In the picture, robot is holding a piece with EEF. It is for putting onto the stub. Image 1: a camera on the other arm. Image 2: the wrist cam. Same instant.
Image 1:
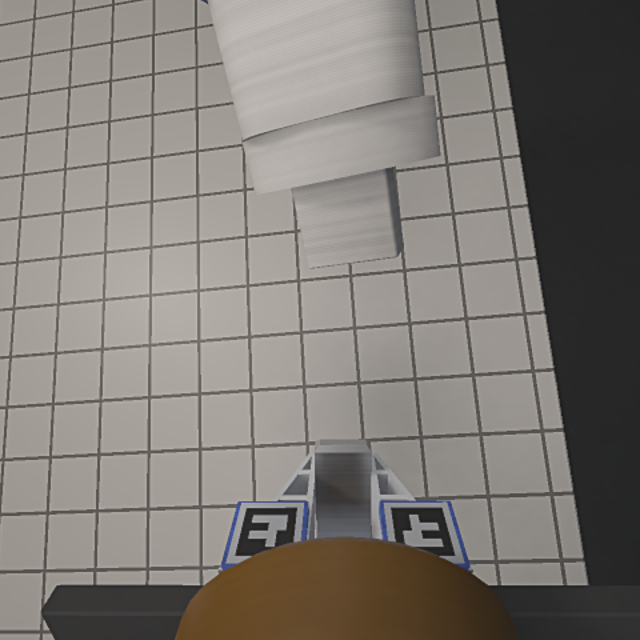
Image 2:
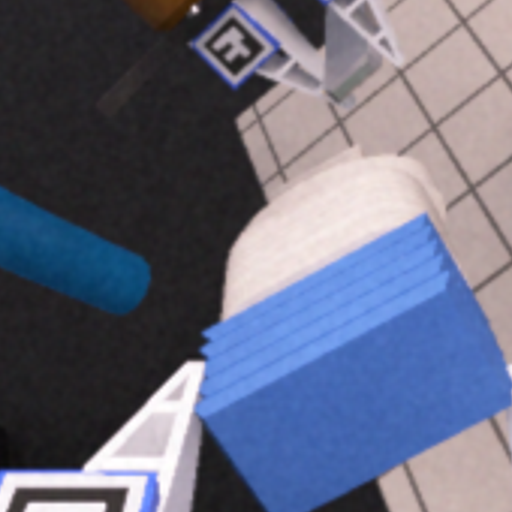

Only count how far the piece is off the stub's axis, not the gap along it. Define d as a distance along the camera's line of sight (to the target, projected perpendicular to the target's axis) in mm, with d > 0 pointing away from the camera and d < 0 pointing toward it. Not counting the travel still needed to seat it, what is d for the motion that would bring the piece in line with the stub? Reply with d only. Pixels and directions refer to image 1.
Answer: 5.0
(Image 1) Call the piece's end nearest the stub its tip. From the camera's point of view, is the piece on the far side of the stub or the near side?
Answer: The near side
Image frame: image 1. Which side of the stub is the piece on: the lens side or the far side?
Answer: the lens side
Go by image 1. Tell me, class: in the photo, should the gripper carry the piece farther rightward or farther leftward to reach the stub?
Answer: It should carry it farther leftward.
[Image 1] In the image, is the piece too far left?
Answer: No
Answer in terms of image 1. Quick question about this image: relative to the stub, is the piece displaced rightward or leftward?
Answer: It's displaced rightward.
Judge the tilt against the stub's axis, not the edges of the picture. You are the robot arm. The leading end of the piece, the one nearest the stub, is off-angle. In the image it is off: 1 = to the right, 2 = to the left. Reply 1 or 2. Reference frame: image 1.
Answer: 1
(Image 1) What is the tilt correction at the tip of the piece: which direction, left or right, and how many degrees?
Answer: Left, 10.5°
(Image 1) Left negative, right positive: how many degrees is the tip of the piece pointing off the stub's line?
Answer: 10.5°
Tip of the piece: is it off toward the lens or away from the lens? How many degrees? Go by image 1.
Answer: Away from the lens, 5.3°
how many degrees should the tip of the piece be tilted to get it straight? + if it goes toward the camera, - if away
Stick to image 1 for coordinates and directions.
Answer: +5.3°
